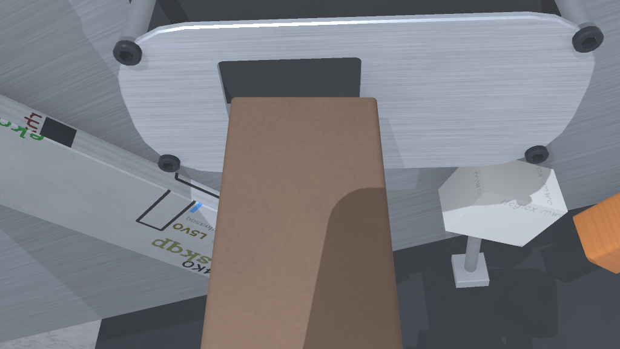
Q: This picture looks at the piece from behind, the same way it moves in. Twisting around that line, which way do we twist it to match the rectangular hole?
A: Counterclockwise.
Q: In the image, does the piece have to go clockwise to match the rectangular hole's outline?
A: No.
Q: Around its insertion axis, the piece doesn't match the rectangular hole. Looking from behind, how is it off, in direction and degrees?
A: Clockwise by 2°
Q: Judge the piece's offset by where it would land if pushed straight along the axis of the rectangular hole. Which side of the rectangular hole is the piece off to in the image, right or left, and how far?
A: Right, 3.0 mm
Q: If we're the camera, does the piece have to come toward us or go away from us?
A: toward us
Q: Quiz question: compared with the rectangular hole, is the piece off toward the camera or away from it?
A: Away from it
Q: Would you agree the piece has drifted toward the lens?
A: No
